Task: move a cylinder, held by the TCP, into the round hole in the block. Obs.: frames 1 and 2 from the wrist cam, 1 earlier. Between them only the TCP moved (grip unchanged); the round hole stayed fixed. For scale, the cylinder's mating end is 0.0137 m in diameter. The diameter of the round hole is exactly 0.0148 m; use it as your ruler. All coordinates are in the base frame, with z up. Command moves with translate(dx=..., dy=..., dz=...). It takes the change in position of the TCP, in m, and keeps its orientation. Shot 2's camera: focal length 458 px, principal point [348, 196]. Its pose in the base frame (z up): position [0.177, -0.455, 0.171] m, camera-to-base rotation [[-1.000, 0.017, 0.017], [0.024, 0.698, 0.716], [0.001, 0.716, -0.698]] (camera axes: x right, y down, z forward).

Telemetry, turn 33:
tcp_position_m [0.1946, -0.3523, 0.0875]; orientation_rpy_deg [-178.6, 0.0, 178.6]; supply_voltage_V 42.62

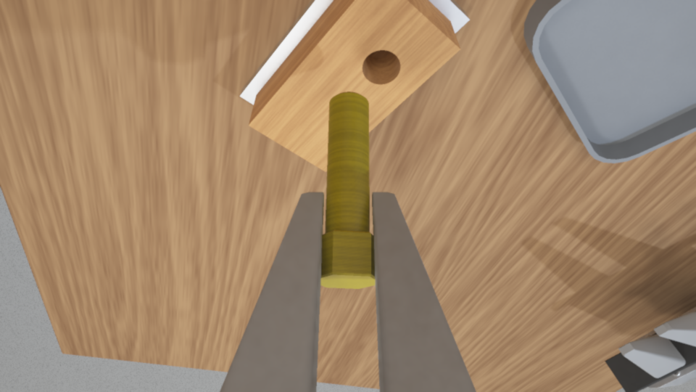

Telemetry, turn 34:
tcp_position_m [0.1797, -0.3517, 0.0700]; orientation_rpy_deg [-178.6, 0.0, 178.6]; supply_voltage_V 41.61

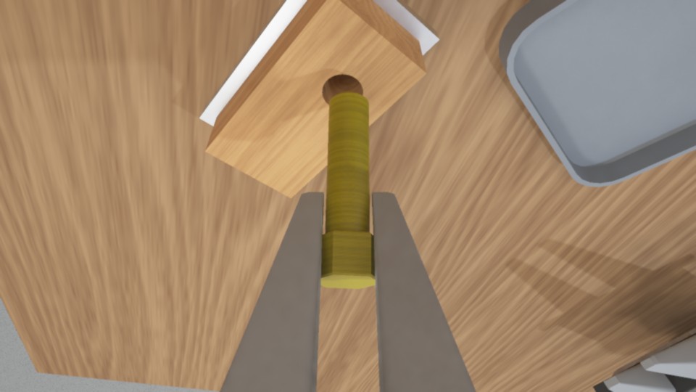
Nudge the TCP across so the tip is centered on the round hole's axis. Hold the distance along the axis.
translate(dx=0.0023, dy=0.0014, dz=0.0000)
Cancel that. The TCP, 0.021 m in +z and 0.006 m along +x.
translate(dx=0.0060, dy=0.0000, dz=0.0210)
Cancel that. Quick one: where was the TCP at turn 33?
[0.1946, -0.3523, 0.0875]
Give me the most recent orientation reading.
[-178.6, 0.0, 178.6]
